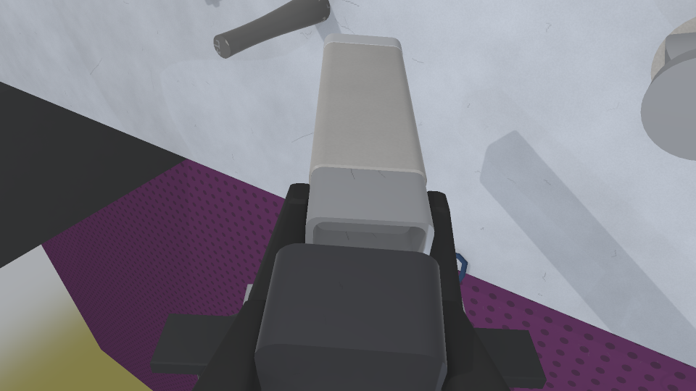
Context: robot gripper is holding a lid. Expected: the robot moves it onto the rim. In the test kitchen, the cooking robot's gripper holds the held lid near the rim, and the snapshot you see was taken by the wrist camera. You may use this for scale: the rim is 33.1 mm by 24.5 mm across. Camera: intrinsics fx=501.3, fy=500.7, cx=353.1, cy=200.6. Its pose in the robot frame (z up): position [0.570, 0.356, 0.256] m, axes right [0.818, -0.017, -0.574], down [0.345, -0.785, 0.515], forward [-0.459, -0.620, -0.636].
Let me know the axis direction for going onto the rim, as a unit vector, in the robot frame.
[-0.58, 0.01, -0.82]

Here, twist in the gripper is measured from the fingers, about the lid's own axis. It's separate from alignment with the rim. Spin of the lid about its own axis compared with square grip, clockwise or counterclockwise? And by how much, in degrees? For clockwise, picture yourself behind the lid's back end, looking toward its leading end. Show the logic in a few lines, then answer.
Across its leading end, its midline runs from (278,279) to (433,291)
Square in the fingers, that would run from (278,281) to (433,289)
So it's rolled about 2° clockwise
Answer: Clockwise, 2 deg

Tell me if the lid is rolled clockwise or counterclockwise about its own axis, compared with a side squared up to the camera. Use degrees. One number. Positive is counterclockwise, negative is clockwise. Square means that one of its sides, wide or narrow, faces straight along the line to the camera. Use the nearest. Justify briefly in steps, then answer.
Across its leading end, its midline runs from (278,279) to (433,291)
Square to the camera, that would run from (278,280) to (433,291)
So it's rolled about 0°
Answer: 0

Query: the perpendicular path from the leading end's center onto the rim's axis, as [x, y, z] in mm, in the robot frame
[2.6, 0.8, -1.8]

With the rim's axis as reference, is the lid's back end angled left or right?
Left

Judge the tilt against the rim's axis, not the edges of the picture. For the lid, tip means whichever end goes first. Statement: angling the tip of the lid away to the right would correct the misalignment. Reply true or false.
false

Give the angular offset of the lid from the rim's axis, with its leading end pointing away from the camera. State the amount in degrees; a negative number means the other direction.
-6

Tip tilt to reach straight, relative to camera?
6° away from the camera.
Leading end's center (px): (355,285)
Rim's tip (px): (367,254)
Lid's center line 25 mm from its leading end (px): (349,380)
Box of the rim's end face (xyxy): [304, 216, 436, 288]
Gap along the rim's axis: 10.2 mm
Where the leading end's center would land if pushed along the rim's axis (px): (355,256)
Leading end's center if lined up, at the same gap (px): (368,283)
